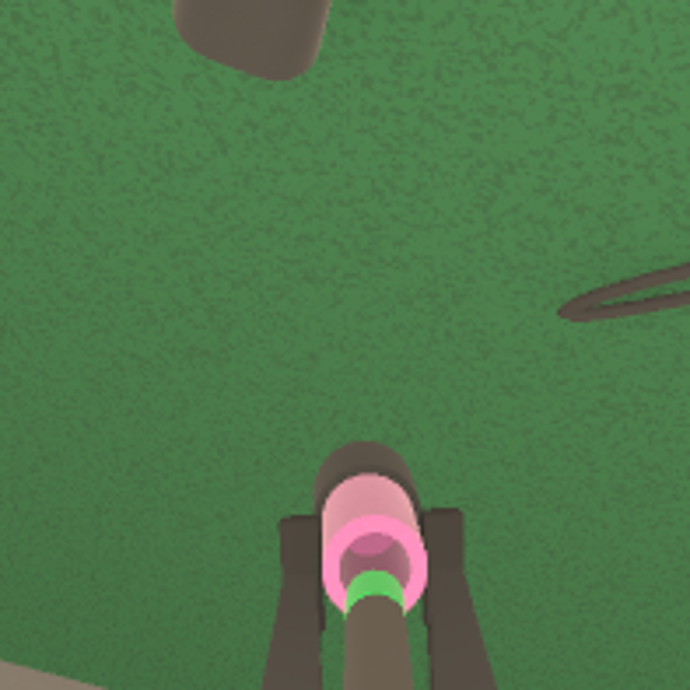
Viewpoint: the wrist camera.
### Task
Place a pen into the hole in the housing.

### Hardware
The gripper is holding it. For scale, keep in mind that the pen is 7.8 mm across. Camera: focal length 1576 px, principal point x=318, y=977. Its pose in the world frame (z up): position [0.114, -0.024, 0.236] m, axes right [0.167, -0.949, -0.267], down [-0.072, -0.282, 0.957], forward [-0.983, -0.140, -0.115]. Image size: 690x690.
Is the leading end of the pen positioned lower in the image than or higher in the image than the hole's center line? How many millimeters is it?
1.7 mm higher
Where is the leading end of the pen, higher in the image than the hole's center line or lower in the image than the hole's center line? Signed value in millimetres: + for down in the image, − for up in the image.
-1.7
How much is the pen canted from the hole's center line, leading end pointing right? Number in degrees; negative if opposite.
1
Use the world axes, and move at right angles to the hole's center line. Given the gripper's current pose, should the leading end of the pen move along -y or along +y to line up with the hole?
-y
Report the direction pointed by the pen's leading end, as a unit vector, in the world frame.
[-0.83, -0.01, -0.56]
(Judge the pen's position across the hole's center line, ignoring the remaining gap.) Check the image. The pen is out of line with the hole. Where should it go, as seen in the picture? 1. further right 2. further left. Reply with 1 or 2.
1
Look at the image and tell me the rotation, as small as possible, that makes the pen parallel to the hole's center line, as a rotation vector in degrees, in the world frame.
[0, 2, -1]
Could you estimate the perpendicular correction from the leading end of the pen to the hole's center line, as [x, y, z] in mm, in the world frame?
[-0.7, -1.3, 1.1]
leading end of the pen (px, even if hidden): x=374, y=597
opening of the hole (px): x=374, y=569
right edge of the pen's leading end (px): x=396, y=597
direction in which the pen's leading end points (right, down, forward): [0.02, -0.47, 0.88]
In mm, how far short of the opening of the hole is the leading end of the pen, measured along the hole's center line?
Hard to tell when looking along the axis: probably 7 to 33 mm. A side view would help.
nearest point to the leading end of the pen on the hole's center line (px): x=380, y=609
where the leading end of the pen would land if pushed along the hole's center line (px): x=369, y=558
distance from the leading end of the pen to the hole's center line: 1.9 mm
